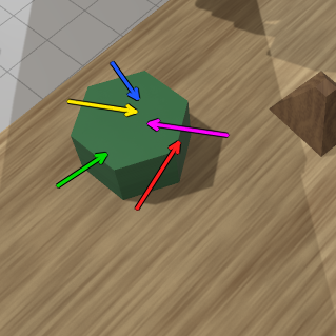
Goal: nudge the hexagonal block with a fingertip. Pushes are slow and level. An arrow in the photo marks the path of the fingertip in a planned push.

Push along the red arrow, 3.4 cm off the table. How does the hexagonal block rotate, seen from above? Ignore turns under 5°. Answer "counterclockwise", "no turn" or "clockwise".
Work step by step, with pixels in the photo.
The push goes from [137, 208] to [178, 143].
In the photo, it goes mostly up.
The center of mass is at [134, 134]. Projected to the push's height, it's at [131, 125].
The push's line passes right of the center of mass.
Pushing up, right of the center of mass, turns it counterclockwise.
Answer: counterclockwise
